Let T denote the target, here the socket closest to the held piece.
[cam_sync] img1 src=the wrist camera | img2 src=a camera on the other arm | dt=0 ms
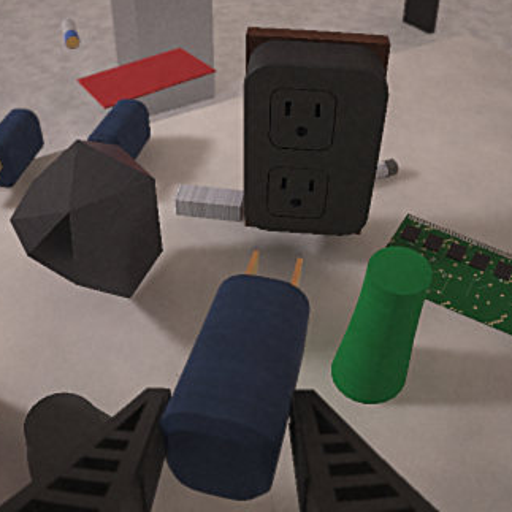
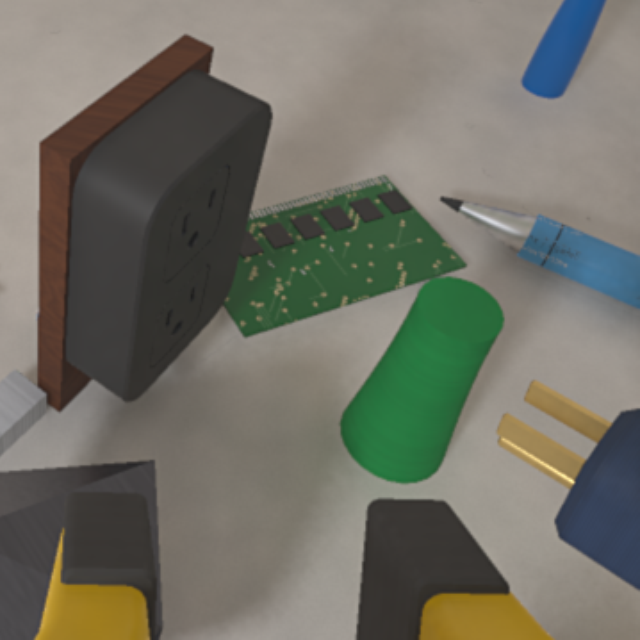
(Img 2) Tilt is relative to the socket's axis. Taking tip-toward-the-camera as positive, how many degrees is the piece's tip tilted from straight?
-10.0 degrees

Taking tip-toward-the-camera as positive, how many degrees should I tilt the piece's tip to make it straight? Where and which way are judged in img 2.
10.0 degrees

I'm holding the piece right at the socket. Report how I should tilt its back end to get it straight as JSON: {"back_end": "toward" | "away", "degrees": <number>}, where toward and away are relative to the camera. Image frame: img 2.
{"back_end": "away", "degrees": 10.0}

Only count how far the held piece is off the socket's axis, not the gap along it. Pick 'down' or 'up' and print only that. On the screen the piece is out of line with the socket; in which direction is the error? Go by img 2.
down

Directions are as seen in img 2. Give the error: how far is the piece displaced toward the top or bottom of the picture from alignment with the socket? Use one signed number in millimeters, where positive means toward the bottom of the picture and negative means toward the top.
+3.1 mm

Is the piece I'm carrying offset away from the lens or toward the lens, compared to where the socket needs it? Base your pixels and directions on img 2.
It's offset toward the lens.
